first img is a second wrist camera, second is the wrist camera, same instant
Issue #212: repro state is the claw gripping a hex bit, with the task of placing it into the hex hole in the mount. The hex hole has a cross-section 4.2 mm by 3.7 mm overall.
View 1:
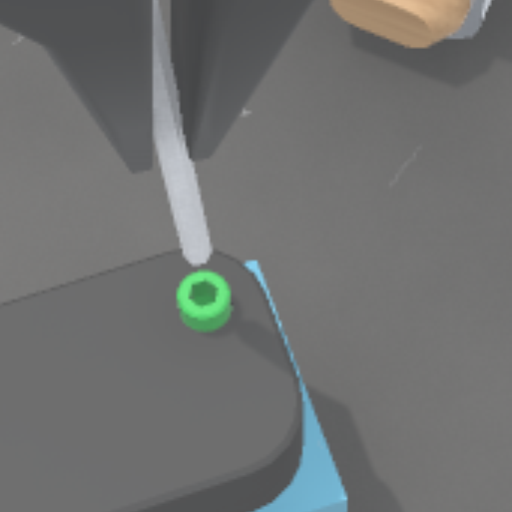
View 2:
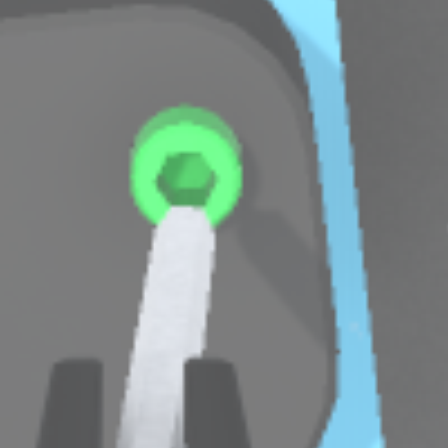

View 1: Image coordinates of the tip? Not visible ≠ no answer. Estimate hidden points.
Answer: [197, 254]

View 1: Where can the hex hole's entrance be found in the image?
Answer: [203, 293]

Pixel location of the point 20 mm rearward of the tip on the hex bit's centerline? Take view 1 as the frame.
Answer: [180, 179]

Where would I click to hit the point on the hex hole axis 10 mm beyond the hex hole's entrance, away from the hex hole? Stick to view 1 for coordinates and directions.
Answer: [198, 259]

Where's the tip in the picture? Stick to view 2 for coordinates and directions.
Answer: [185, 231]

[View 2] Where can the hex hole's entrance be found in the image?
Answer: [186, 180]

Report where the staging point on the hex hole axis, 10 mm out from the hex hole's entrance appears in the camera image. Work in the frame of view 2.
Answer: [185, 228]

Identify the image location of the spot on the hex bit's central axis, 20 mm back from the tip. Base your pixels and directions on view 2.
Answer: [168, 348]

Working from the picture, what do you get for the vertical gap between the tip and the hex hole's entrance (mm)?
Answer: 11.3

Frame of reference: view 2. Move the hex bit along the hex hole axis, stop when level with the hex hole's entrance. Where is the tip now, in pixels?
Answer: [185, 177]

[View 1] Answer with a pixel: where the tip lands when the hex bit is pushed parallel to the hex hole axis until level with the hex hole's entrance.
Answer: [202, 292]

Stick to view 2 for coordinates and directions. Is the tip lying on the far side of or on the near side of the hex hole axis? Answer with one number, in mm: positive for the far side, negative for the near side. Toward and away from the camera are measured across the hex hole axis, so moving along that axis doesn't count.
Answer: -0.2

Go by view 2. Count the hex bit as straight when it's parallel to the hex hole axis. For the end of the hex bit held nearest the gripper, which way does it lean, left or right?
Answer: left

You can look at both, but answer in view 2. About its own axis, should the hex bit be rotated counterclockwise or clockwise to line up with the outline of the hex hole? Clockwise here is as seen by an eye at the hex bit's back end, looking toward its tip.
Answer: Counterclockwise

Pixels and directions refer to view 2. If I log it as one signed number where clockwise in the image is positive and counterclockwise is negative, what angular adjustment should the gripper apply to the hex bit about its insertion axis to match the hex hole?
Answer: -11.6°
